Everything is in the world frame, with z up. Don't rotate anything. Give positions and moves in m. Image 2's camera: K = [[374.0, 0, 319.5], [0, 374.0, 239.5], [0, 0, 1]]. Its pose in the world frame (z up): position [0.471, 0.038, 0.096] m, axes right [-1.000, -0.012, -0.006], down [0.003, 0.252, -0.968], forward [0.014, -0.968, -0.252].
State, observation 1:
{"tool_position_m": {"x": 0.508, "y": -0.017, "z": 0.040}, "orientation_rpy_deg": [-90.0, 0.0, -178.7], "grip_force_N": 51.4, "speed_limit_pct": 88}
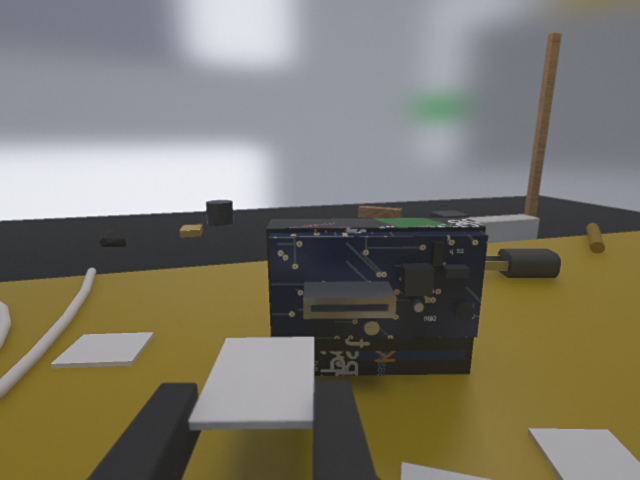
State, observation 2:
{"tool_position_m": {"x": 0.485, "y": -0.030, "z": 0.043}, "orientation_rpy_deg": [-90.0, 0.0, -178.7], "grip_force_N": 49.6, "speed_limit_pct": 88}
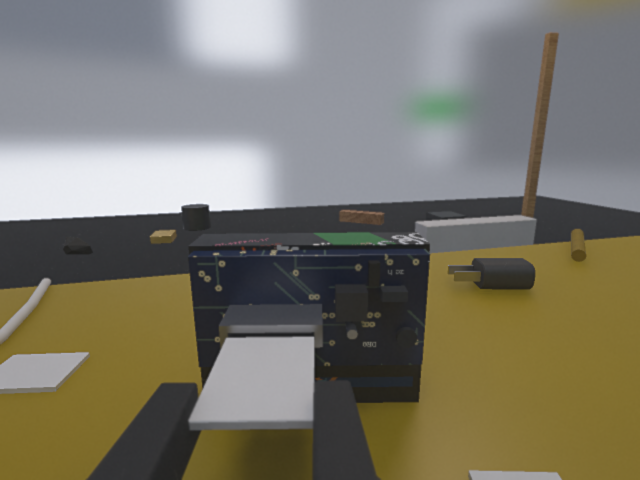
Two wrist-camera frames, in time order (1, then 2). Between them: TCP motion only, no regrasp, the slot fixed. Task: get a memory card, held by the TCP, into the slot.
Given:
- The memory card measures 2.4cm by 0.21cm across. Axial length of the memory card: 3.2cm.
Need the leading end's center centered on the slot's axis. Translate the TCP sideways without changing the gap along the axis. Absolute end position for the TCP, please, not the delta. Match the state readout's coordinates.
{"x": 0.485, "y": -0.030, "z": 0.043}
